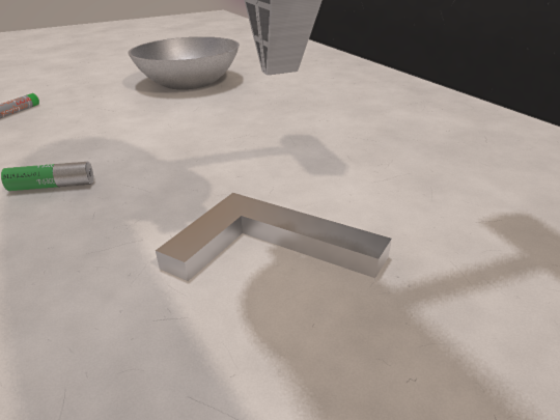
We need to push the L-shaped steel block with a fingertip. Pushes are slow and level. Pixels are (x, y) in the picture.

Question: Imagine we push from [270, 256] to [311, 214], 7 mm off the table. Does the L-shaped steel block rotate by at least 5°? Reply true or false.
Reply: true
